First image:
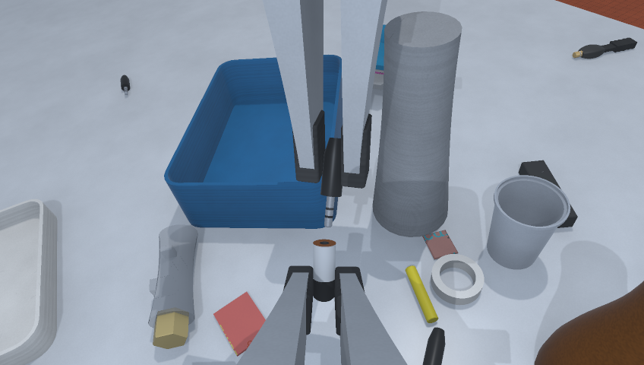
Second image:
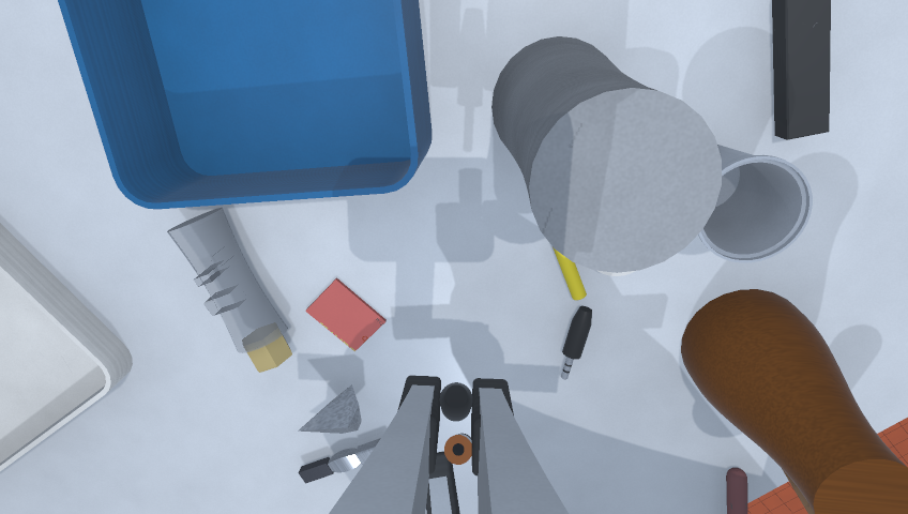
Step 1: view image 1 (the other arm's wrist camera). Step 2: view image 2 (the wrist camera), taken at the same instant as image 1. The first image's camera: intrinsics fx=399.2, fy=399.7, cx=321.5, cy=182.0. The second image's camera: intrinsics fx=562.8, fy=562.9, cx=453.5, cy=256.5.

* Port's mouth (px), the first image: (324, 243)
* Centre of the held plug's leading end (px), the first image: (327, 226)
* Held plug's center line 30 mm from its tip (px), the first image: (334, 158)
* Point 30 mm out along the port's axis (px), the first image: (325, 170)
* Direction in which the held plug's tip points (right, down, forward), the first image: [-0.09, 0.99, 0.10]
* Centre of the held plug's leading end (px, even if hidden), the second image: (455, 410)
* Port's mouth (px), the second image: (458, 449)
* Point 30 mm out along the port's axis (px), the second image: (452, 455)
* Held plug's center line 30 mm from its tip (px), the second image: (456, 399)
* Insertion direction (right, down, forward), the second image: [0.07, 0.27, 0.96]
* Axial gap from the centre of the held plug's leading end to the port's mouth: 3 mm
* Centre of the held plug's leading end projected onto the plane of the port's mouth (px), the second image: (456, 410)
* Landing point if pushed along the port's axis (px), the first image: (327, 233)
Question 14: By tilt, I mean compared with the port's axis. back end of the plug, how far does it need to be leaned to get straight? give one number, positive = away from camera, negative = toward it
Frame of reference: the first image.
-4°
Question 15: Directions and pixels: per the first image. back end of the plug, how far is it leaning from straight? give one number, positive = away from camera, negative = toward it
+4°
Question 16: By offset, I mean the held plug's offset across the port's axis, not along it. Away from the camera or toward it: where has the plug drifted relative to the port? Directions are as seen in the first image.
Away from it
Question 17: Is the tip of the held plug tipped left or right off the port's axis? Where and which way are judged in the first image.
Left
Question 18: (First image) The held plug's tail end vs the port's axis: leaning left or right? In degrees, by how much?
Right, 4°
